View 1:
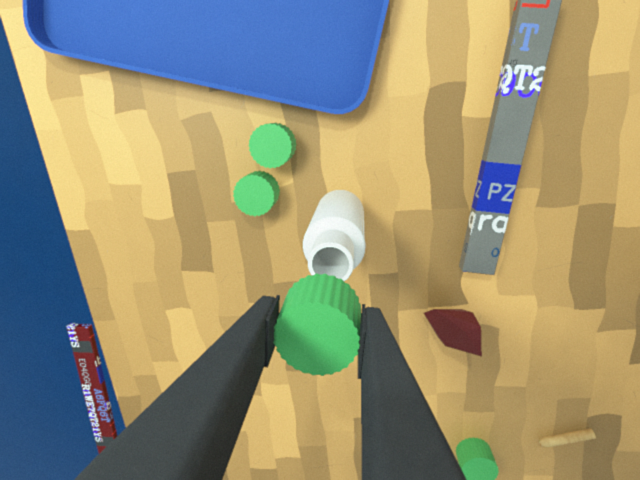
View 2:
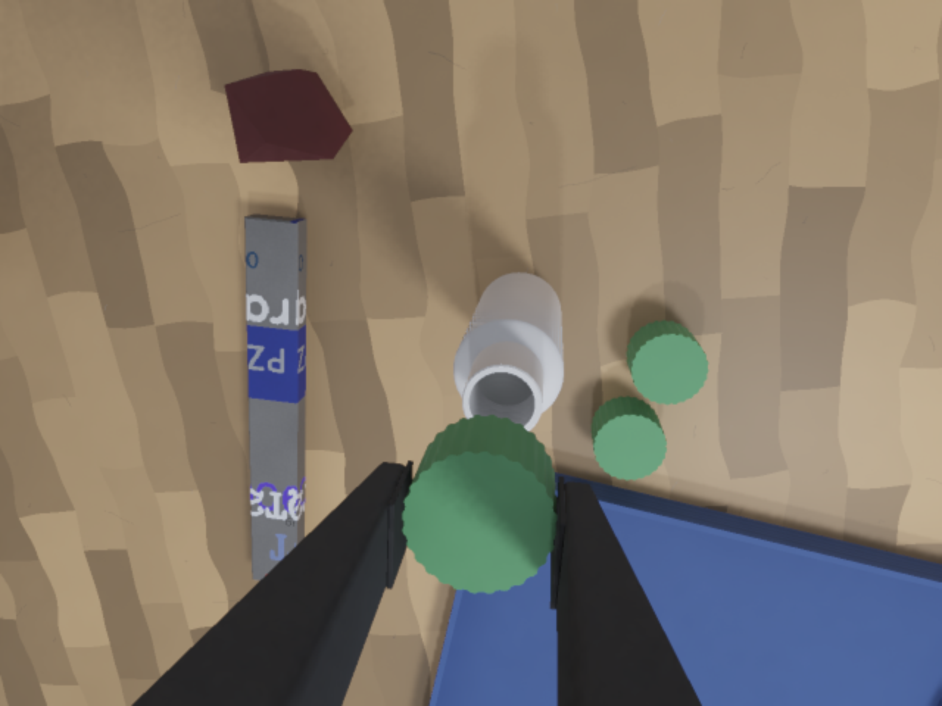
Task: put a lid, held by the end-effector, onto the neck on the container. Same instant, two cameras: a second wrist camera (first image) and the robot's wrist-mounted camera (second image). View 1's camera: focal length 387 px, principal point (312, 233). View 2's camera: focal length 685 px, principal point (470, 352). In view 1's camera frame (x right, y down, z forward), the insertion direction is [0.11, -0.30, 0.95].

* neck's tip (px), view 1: (330, 264)
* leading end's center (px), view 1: (322, 307)
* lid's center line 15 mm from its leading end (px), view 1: (316, 335)
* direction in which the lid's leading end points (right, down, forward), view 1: [0.13, -0.36, 0.92]
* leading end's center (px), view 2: (486, 478)
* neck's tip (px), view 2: (501, 403)
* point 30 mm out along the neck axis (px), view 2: (490, 459)
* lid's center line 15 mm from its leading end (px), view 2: (480, 516)
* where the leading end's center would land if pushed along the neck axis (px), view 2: (501, 403)
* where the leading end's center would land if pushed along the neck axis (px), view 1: (330, 264)
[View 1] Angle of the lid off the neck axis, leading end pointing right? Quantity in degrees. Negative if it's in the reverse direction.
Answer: 0.6
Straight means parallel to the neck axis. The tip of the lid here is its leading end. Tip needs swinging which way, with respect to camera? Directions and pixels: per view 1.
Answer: Away from the camera.
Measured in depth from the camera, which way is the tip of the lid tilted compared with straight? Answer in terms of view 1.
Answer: Toward the camera
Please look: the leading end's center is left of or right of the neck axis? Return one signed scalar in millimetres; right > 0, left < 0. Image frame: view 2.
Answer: 0
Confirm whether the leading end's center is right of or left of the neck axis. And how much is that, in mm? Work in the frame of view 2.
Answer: 0 mm
